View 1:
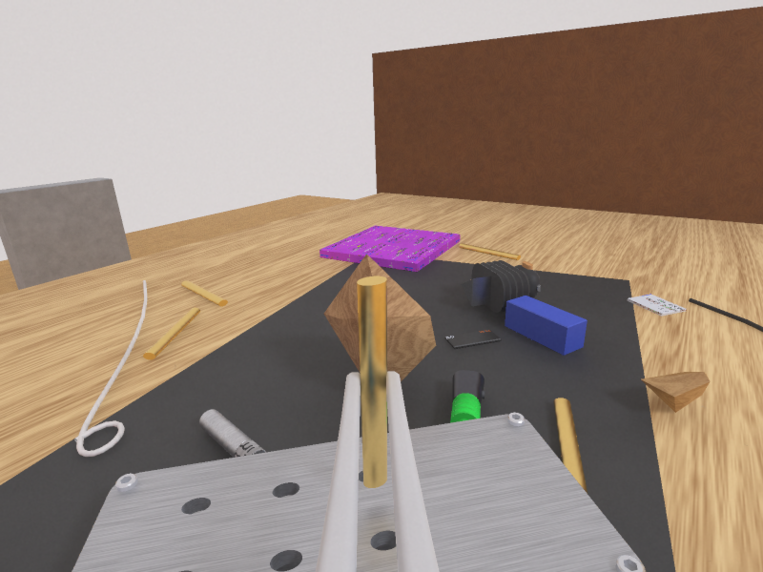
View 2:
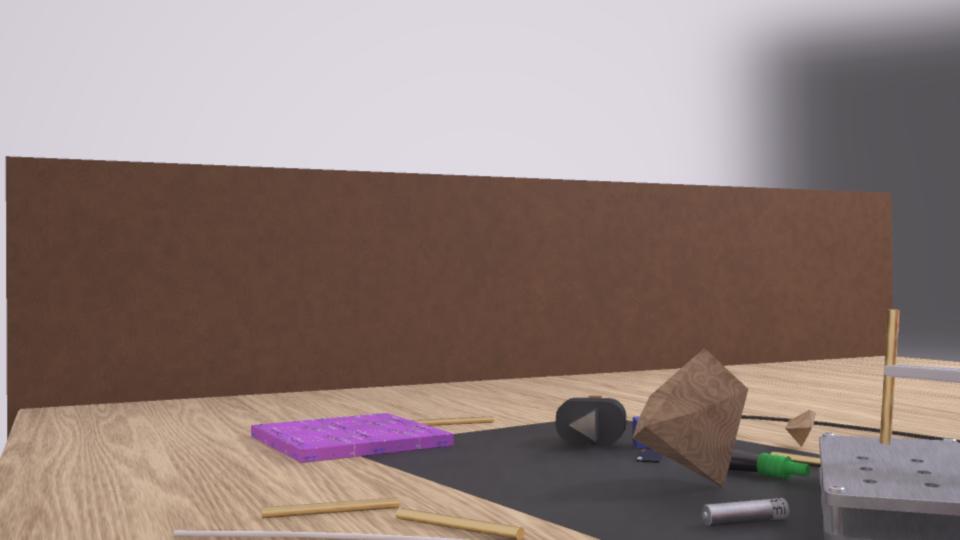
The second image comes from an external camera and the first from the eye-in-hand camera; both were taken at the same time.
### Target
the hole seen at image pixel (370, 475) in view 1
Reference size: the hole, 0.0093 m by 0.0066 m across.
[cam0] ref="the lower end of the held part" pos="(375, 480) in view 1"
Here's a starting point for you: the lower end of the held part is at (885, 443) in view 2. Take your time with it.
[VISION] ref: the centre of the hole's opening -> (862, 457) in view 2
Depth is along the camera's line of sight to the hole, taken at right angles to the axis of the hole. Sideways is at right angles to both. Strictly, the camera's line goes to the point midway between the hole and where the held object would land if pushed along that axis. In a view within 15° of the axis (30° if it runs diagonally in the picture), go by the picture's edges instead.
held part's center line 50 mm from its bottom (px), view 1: (373, 352)
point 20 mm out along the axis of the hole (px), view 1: (367, 429)
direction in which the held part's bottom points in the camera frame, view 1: [0.01, 0.91, 0.42]
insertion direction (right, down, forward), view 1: [0.03, 0.93, 0.36]
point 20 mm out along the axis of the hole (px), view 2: (861, 420)
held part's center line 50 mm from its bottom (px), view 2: (891, 350)
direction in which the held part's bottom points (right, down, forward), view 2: [-0.06, 1.00, 0.01]
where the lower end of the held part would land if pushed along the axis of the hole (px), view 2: (885, 459)
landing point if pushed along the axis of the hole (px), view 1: (376, 500)
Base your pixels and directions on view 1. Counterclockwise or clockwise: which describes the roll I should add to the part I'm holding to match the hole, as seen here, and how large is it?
Clockwise, 12°.
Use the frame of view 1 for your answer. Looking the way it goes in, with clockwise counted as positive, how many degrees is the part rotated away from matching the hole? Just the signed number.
-12
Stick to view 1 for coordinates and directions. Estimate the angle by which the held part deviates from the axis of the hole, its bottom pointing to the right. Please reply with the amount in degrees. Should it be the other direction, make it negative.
-1
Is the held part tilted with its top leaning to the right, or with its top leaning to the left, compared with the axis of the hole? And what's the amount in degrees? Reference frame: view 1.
right, 1°
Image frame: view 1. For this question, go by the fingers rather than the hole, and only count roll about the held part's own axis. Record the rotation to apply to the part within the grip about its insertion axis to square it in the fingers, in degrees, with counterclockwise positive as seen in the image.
-22°
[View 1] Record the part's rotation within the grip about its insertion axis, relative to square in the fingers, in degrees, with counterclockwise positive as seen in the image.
+22°
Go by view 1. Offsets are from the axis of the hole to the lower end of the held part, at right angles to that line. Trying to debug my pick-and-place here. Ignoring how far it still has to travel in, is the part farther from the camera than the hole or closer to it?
Closer
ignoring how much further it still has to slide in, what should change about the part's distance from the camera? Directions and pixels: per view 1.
make it farther
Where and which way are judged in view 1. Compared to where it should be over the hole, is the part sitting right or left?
right
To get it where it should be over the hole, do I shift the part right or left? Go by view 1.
left
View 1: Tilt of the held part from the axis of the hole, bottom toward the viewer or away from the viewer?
away
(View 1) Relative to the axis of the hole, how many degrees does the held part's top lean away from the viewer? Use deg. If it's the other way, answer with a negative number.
-4
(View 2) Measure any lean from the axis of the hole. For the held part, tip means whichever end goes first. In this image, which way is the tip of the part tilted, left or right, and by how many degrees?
Left, 4 degrees
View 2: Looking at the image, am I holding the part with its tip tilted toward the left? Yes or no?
Yes
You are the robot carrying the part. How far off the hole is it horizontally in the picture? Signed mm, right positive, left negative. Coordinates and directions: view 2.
+11.3 mm
